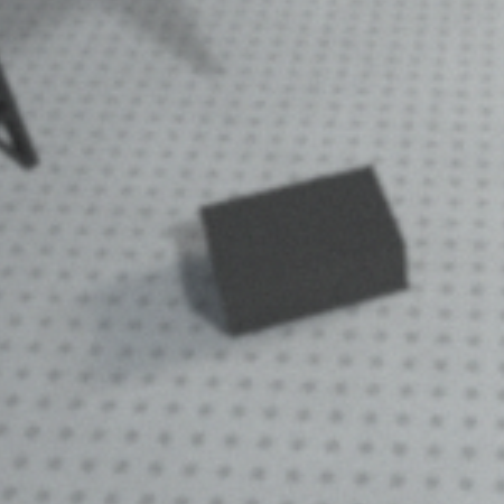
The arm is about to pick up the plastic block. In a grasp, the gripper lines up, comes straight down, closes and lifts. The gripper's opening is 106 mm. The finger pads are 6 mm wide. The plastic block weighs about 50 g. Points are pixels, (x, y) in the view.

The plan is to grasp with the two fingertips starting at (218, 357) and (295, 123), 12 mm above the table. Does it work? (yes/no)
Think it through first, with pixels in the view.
Way in: clear.
The fingers overlap it by 11 mm from their tips.
Width at the pads: 41 mm
Once gripped, the pads press on it about 15° from head-on.
Weight: about 50 g
Center of mass: (304, 248), 18 mm horizontally from the middle of where it's gripped
The pads can hold that.
Answer: yes
